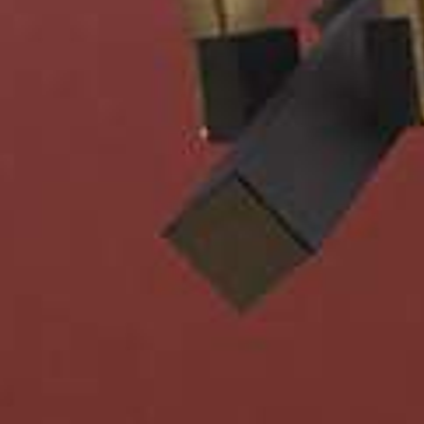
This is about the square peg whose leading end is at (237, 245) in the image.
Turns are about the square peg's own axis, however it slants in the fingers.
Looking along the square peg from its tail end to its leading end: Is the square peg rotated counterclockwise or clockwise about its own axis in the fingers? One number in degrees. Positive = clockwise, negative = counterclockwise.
30
